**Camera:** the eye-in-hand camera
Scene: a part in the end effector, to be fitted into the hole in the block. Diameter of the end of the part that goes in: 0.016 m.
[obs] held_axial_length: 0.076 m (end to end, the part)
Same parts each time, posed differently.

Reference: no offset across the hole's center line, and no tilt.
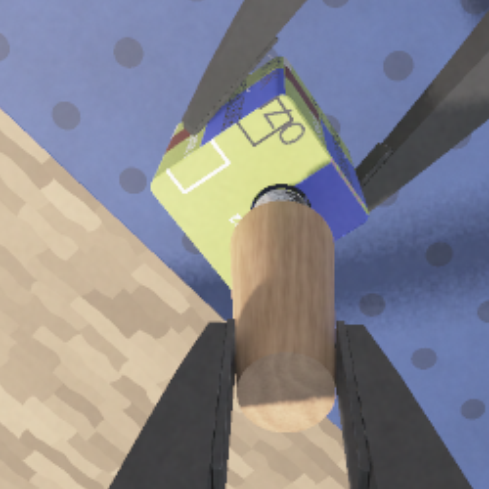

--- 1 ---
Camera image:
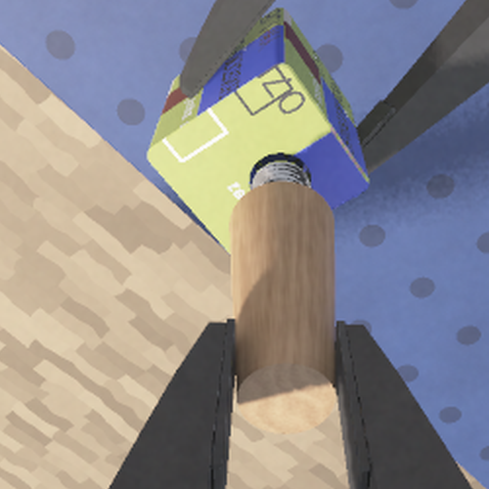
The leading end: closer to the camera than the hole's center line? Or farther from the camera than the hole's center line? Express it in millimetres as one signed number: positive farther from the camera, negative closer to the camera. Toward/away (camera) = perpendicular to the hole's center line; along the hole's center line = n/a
0.1
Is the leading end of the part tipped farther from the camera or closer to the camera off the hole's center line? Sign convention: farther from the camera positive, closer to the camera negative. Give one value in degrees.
0.1
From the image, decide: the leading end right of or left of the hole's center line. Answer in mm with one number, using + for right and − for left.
0.2
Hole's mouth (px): (280, 181)

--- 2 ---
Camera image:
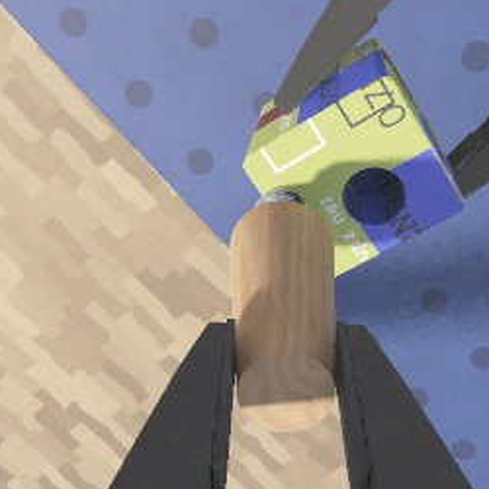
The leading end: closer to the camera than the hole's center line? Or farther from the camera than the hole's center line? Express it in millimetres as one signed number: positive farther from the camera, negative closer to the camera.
5.2
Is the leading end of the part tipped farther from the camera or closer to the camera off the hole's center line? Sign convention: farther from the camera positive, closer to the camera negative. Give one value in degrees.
0.8
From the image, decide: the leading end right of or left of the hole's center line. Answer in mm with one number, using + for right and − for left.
-24.6
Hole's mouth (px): (373, 197)

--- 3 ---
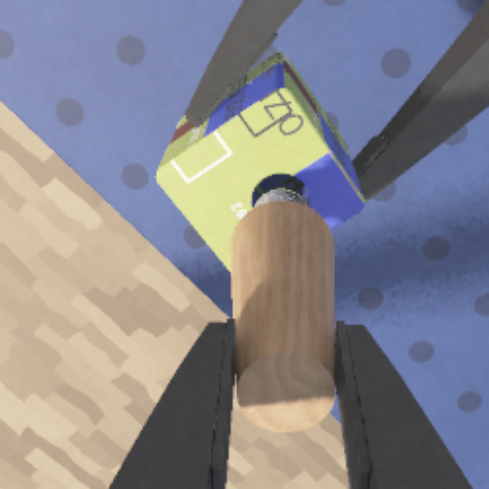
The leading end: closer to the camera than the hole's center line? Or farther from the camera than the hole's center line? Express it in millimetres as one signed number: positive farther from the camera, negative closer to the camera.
-0.2
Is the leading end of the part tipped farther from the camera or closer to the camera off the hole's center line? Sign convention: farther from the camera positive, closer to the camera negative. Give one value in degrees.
0.0
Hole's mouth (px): (280, 200)

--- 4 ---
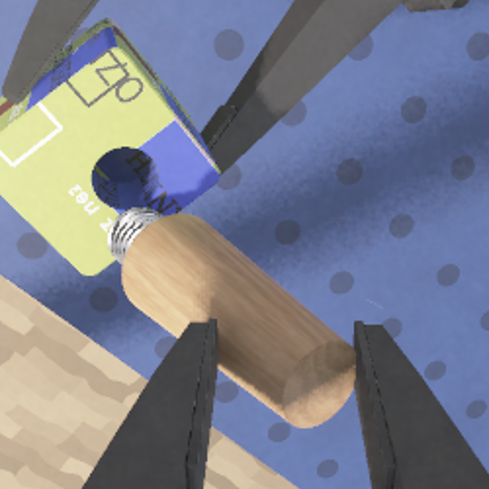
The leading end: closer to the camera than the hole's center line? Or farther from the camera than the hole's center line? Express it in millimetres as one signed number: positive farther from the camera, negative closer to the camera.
14.2
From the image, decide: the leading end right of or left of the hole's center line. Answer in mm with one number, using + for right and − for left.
0.0
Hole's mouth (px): (125, 179)

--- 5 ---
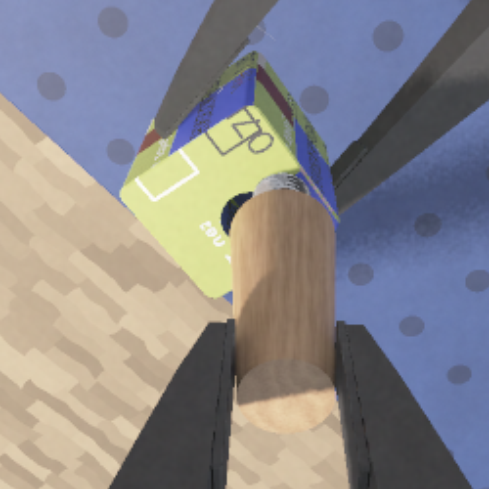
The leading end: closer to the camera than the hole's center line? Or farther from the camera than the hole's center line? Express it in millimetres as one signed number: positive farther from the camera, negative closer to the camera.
-6.8
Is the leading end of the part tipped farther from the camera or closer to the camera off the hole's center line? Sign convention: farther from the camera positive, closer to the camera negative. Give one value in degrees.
0.0
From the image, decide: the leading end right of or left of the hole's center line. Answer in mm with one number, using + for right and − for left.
8.0
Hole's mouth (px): (251, 219)

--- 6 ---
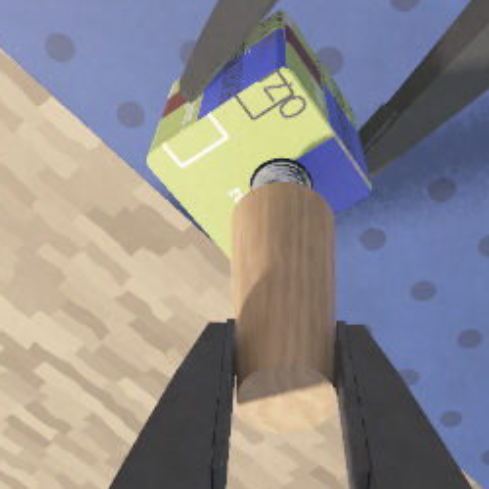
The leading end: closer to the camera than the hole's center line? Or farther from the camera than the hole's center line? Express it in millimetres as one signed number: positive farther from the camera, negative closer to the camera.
0.1
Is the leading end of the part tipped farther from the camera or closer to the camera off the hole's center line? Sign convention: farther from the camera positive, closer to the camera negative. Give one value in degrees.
0.1
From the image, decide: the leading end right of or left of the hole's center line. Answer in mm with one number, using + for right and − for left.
0.0
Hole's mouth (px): (281, 186)
